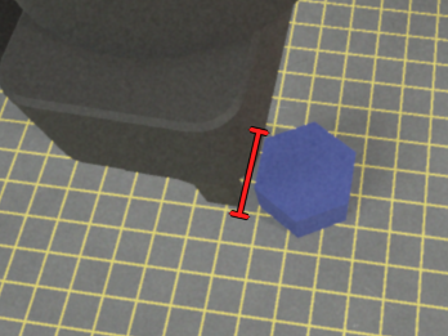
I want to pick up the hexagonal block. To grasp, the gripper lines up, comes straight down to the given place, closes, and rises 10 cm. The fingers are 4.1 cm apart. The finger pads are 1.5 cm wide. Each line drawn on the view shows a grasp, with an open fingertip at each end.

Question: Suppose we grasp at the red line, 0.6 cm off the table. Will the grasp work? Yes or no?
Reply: No
